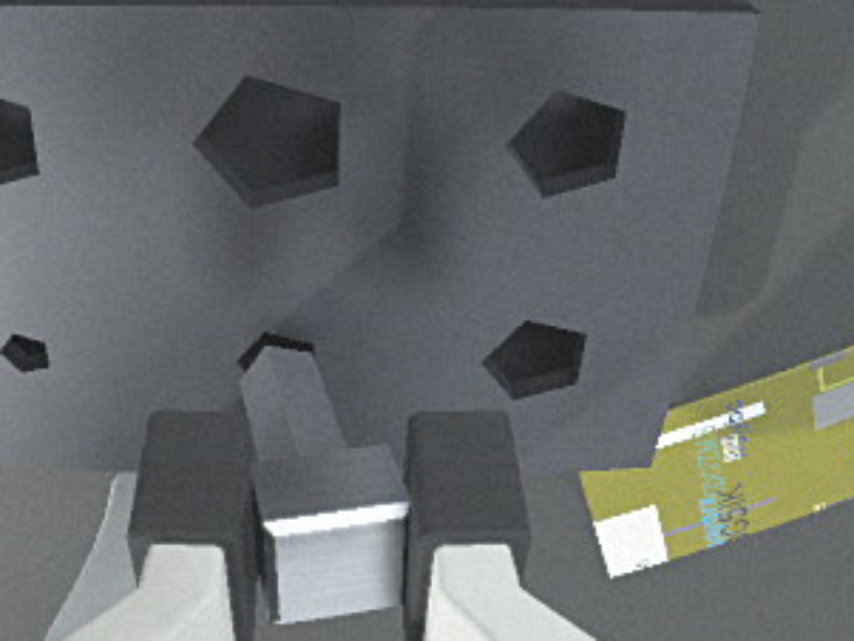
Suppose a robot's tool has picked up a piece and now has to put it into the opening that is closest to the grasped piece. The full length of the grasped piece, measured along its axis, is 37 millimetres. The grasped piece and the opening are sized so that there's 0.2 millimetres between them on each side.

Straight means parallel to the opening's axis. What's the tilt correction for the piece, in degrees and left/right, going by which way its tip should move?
11° right
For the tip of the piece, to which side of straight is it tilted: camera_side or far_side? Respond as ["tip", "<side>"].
["tip", "far_side"]
